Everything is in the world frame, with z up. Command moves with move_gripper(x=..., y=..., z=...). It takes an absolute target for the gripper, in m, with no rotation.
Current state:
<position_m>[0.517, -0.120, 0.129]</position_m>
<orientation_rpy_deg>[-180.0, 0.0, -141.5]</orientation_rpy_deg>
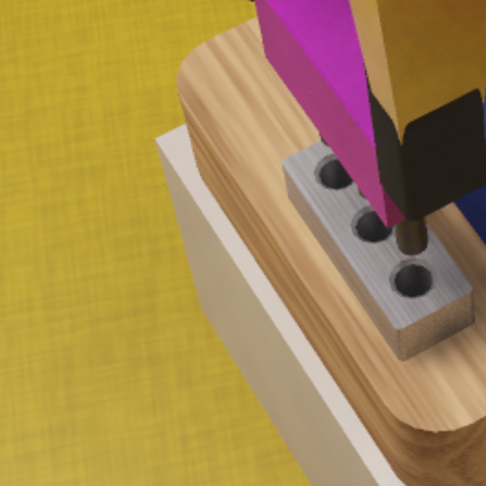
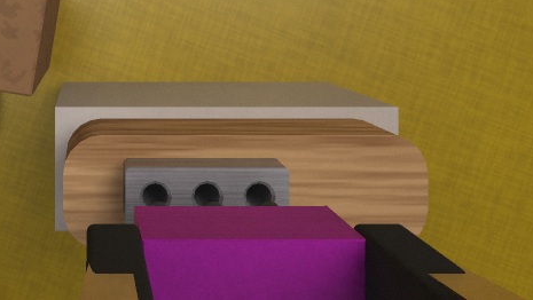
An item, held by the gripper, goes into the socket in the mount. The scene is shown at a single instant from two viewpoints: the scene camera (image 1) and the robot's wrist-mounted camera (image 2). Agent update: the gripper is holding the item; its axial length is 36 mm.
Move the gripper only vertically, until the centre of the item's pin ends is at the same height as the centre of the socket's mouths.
move_gripper(x=0.517, y=-0.120, z=0.120)
